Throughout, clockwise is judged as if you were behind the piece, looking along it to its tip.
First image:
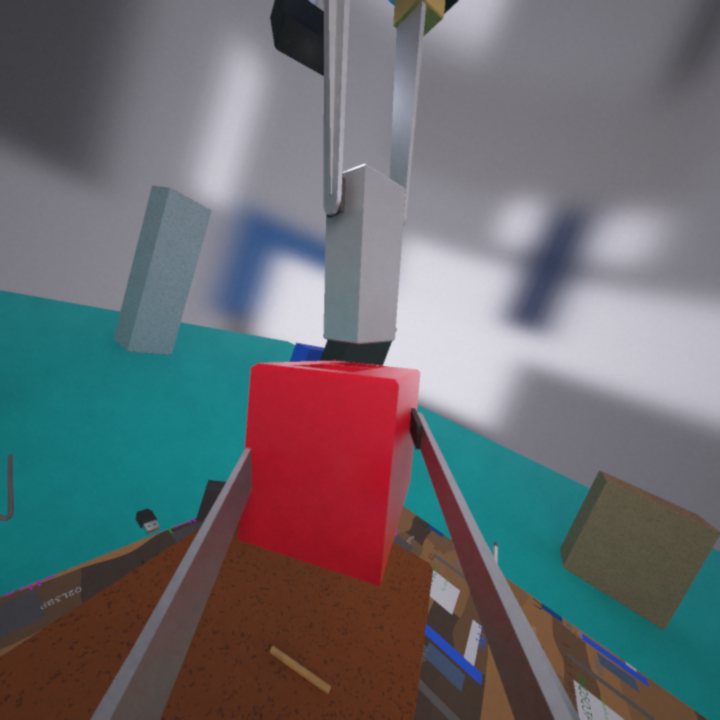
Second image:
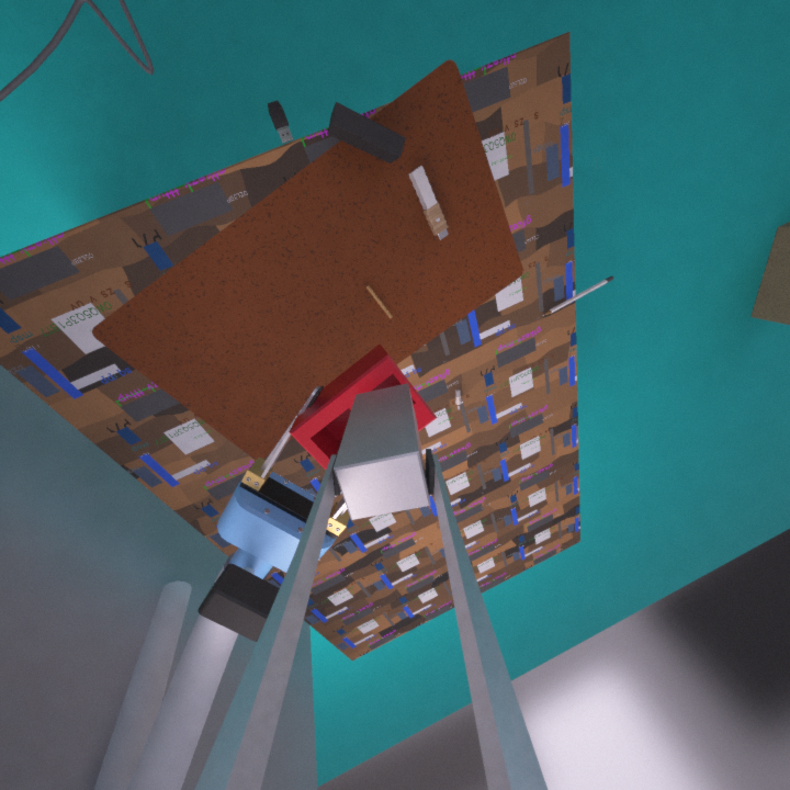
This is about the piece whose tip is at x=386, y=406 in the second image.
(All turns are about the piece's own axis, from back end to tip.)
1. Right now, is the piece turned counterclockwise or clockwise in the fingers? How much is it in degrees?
12° counterclockwise

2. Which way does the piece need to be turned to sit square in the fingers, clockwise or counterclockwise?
clockwise
